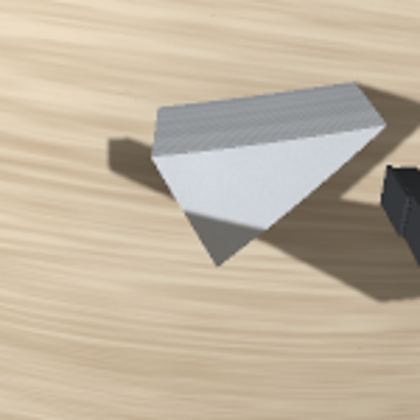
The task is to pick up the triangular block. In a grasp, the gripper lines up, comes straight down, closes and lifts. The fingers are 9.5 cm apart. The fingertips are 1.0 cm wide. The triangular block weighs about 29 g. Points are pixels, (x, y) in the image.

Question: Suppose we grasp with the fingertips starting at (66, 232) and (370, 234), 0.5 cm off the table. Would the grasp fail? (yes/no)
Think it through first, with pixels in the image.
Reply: Way in: clear.
Between the pads: nothing. They close 0.3 cm to the side of it.
Answer: yes
